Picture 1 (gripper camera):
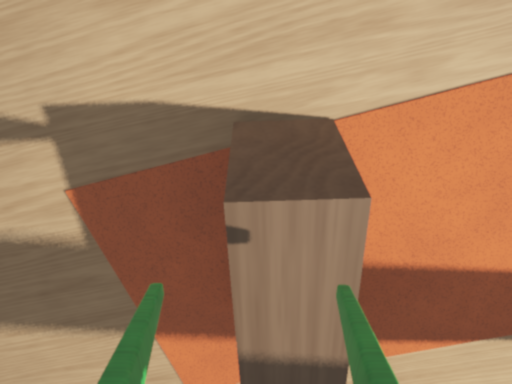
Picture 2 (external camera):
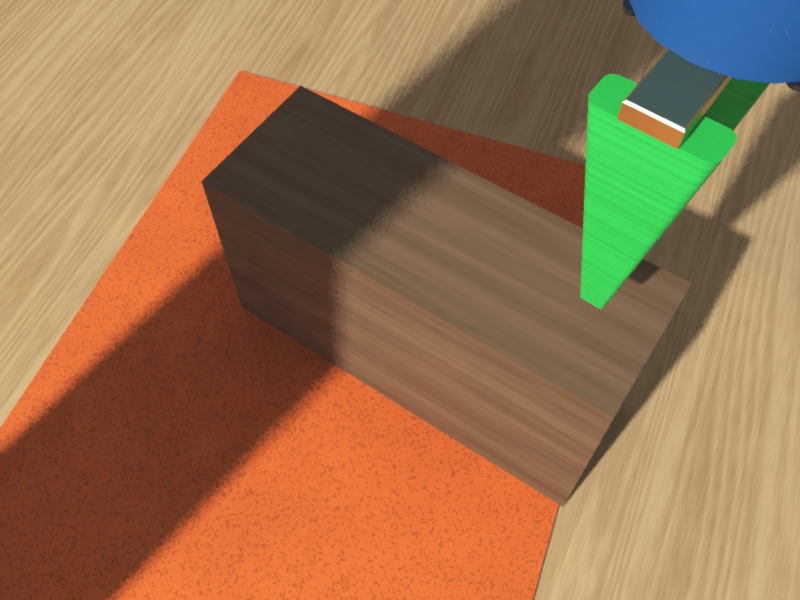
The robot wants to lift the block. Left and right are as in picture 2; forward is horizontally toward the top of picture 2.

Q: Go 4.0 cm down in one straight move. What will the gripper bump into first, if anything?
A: The block
